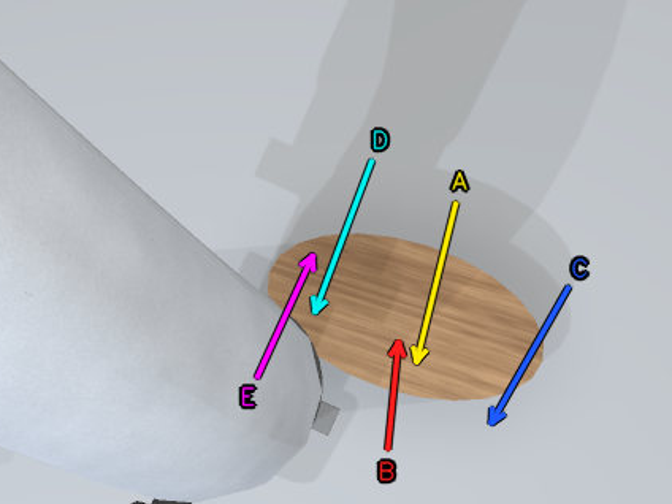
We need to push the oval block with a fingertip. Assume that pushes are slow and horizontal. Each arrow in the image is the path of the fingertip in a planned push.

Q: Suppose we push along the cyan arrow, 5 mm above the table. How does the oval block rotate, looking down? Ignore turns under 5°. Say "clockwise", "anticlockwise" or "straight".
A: anticlockwise
